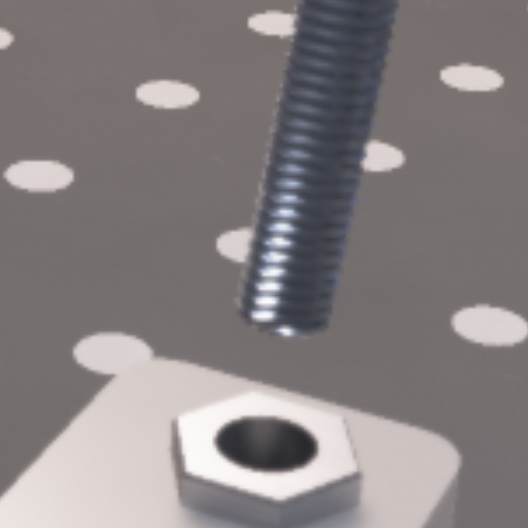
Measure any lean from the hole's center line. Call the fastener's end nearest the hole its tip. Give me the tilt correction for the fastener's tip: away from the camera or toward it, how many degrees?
Away from the camera, 4.7°
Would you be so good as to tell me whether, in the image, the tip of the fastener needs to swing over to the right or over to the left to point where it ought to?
It needs to swing 6.0° over to the right.
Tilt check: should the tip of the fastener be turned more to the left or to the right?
right
